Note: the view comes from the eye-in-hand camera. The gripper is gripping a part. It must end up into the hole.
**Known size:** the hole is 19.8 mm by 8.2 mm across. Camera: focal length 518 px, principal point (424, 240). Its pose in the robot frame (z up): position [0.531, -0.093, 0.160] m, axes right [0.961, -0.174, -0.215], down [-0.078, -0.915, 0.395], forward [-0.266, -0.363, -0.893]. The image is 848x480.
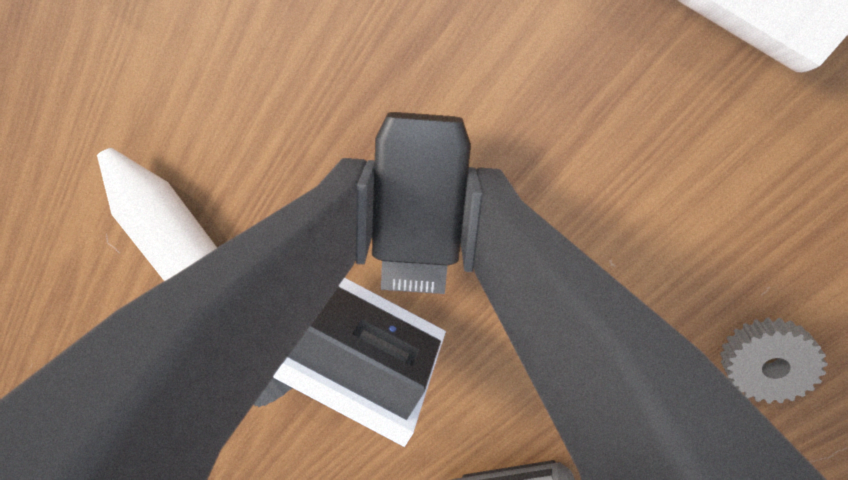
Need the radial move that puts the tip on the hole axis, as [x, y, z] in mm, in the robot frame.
[0.4, -0.3, 13.0]
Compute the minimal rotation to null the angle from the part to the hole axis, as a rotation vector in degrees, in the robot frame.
[1, 0, -21]
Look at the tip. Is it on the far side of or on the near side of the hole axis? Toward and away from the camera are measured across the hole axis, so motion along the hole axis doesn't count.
far side
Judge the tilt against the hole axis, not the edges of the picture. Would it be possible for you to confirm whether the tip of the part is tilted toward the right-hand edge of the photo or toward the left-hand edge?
It is tilted toward the right-hand edge.
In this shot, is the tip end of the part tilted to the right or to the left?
It's tilted to the right.
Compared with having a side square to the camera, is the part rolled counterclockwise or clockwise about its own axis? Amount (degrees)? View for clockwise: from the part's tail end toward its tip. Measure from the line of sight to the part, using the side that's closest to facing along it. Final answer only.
0 deg
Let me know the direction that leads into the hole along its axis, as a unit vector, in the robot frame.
[-0.58, -0.82, 0.00]
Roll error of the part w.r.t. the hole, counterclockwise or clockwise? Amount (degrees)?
11 deg counterclockwise
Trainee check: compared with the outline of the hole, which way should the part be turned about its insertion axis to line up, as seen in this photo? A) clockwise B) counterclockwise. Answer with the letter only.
A
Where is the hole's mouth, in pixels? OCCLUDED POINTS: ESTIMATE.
(386, 342)
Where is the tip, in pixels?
(413, 286)
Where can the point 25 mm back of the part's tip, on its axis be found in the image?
(418, 209)
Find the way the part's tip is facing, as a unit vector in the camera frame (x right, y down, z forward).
[-0.07, 0.91, 0.41]
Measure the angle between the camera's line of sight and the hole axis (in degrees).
52
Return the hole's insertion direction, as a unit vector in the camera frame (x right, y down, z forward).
[-0.41, 0.79, 0.45]
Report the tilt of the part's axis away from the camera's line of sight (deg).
61
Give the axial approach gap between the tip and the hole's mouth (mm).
13.3
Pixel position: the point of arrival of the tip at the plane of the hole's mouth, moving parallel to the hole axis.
(396, 317)
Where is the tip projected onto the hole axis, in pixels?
(404, 308)
